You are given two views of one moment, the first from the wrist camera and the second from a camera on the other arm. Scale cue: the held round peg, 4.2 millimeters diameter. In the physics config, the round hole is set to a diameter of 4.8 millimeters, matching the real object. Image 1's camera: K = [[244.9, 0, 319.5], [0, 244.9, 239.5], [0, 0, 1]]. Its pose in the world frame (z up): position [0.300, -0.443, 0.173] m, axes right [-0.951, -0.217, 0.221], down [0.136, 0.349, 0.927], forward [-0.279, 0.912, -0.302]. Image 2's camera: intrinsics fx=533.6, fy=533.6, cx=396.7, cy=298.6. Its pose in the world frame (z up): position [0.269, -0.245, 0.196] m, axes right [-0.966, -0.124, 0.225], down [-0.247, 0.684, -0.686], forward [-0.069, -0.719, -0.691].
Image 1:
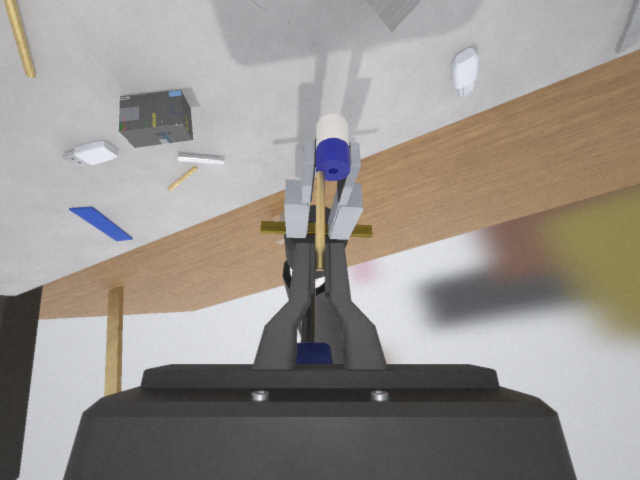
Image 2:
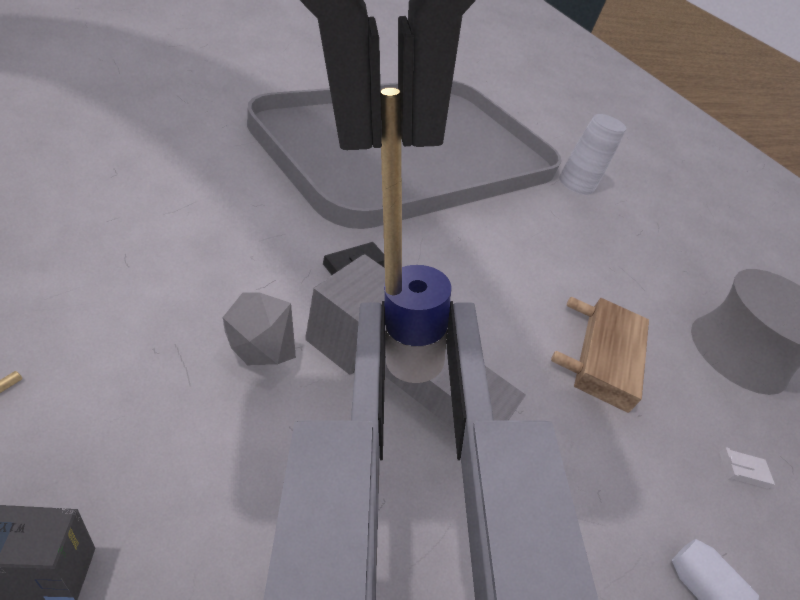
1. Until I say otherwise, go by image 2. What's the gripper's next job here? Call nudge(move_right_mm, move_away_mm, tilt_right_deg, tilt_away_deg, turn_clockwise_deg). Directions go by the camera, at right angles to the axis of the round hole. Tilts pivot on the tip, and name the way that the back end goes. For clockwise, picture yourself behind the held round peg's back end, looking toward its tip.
nudge(6.1, 2.0, 1, -1, 0)
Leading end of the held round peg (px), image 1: [320, 173]
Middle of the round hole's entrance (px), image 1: [333, 171]
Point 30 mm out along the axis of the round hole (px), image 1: [334, 226]
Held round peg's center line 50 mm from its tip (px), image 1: [319, 269]
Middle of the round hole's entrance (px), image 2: [417, 286]
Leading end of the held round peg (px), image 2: [393, 290]
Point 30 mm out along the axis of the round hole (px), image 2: [421, 182]
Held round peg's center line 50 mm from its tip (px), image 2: [390, 92]
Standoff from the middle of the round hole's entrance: 0.0002 m
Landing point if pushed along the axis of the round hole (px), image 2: [393, 291]
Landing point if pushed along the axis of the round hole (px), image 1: [320, 172]

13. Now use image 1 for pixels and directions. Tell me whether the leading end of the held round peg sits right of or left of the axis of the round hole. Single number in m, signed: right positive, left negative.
-0.0063

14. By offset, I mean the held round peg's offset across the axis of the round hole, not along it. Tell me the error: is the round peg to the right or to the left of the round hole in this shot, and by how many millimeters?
To the left, 6.3 millimeters

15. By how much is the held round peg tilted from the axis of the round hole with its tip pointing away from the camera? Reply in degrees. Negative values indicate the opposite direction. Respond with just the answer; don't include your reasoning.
+1

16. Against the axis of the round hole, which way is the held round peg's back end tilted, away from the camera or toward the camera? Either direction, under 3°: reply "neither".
neither
